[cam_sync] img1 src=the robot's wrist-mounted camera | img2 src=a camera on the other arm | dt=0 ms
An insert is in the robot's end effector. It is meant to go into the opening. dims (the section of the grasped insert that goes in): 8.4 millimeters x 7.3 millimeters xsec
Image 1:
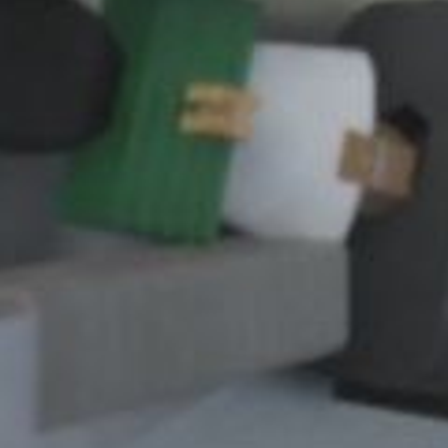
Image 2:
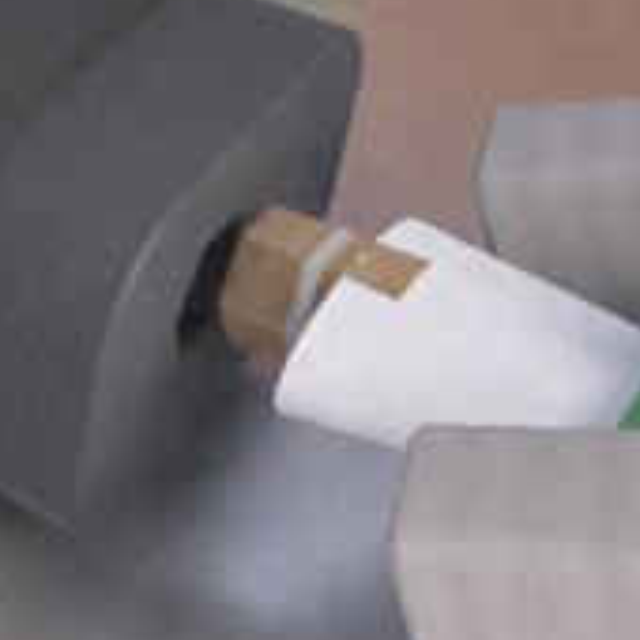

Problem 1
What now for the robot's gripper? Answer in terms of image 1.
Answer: Swing the insert's rear end 3° toward the bottom of the picture and 4° away from the viewer, pivoting on its leading end. Move the insert 2 mm toward the top of the picture. Then guide it straight in.
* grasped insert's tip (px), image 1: (383, 171)
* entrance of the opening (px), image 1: (397, 148)
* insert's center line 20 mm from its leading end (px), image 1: (212, 122)
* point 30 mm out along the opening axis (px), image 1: (107, 78)
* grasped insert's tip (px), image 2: (249, 272)
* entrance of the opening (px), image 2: (210, 285)
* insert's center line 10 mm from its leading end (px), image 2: (428, 341)
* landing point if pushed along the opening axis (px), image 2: (228, 263)
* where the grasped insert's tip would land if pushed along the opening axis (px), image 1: (394, 174)
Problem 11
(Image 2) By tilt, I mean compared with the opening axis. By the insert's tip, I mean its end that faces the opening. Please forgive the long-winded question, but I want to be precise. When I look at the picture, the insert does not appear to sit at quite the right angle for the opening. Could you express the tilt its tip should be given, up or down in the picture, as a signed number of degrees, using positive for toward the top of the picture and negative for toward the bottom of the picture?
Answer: +2°
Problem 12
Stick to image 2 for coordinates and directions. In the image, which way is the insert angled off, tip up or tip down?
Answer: Tip down
